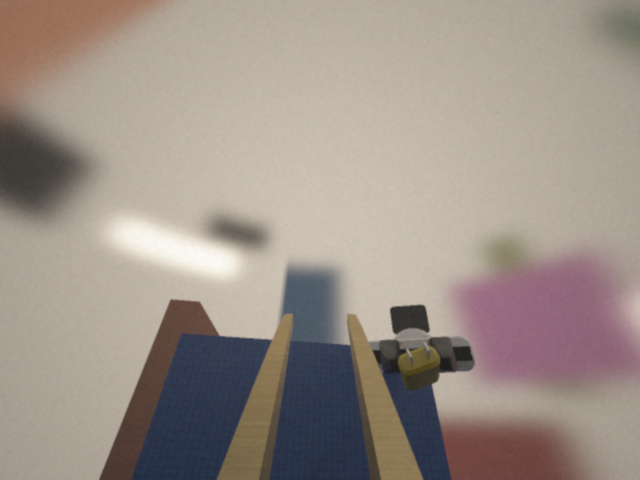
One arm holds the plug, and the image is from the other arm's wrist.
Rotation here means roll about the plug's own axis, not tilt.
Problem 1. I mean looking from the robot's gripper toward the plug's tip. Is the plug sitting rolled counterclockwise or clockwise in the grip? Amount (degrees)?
18 degrees clockwise
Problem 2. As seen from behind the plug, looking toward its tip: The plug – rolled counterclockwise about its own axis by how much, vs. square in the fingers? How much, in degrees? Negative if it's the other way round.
-18
